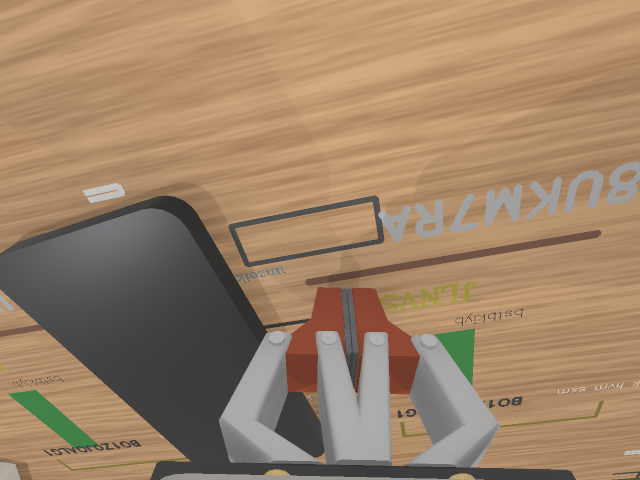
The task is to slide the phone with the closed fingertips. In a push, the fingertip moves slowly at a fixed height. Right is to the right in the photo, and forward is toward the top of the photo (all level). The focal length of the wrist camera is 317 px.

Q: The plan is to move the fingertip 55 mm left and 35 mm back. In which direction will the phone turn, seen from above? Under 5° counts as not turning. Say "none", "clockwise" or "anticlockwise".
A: none

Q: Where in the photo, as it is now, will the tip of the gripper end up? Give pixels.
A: (215, 364)

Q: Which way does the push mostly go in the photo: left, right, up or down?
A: left

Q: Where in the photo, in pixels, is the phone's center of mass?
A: (197, 373)
